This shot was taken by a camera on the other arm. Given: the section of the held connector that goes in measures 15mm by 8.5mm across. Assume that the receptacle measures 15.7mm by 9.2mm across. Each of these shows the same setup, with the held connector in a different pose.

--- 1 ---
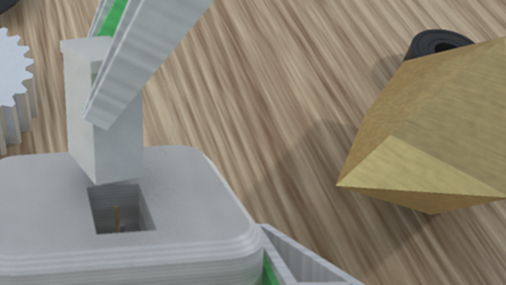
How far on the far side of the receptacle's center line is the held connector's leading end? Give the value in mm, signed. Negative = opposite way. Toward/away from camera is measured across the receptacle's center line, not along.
7.8
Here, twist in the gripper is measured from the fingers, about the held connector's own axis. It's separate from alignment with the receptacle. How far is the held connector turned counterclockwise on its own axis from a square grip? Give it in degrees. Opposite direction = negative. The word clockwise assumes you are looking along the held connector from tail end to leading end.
15
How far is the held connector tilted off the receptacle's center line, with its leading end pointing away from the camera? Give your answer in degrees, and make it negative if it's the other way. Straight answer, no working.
-1
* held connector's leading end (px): x=104, y=165
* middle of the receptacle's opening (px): x=119, y=207

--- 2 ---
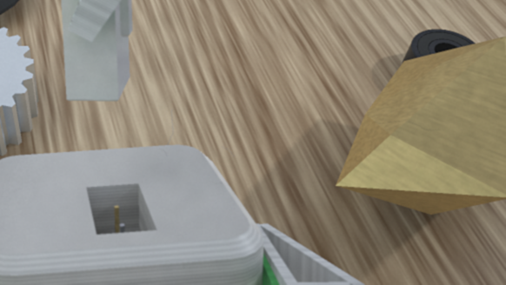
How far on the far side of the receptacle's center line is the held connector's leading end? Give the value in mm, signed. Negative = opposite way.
9.8
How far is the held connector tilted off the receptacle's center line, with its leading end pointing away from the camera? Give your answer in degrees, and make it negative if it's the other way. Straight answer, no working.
-3
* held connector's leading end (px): x=100, y=89
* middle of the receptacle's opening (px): x=119, y=207

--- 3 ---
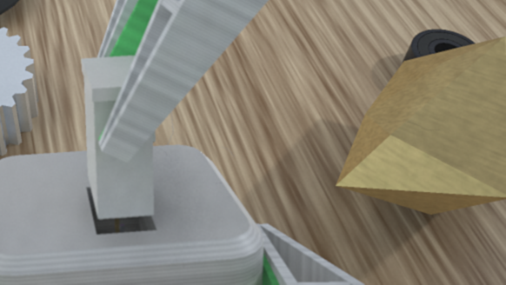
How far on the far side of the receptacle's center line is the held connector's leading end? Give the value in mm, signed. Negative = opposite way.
0.0
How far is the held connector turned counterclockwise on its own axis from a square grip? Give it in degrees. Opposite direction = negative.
0
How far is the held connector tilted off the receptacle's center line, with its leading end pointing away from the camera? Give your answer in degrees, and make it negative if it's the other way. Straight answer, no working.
0
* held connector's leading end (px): x=118, y=195
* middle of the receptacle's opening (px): x=119, y=207

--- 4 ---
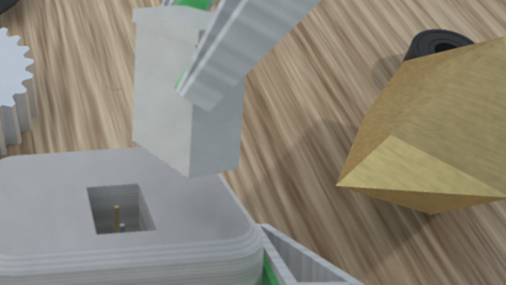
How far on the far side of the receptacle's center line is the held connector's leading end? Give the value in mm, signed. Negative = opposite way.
-5.2
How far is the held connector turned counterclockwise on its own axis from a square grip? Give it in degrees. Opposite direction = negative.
21
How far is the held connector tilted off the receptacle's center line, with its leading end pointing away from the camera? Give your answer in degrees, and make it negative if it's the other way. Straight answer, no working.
-1
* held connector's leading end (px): x=182, y=154
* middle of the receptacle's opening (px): x=119, y=207

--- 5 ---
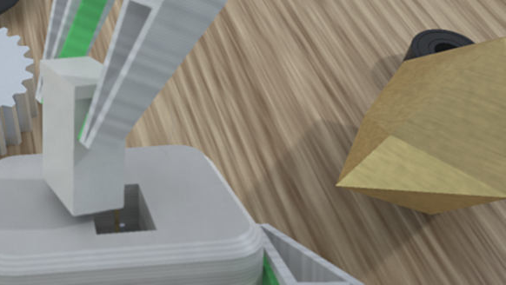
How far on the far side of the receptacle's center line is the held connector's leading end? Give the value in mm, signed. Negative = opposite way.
1.9
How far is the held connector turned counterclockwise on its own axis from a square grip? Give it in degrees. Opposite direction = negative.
0
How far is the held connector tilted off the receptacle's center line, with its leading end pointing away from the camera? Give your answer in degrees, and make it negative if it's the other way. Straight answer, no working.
-1
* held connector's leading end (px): x=80, y=192
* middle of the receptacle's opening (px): x=119, y=207

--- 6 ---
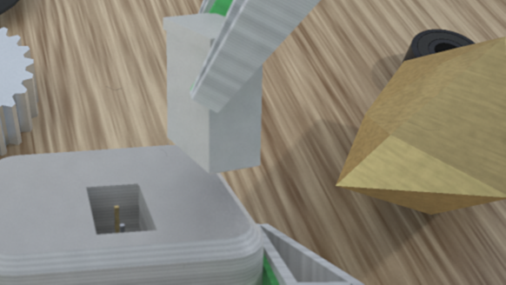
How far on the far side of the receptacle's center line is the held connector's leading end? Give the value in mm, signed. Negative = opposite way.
3.1
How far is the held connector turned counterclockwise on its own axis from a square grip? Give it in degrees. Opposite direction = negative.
22
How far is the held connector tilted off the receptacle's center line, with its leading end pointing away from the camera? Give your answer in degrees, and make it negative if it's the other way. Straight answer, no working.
0
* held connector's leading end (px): x=211, y=152
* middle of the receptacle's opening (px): x=119, y=207
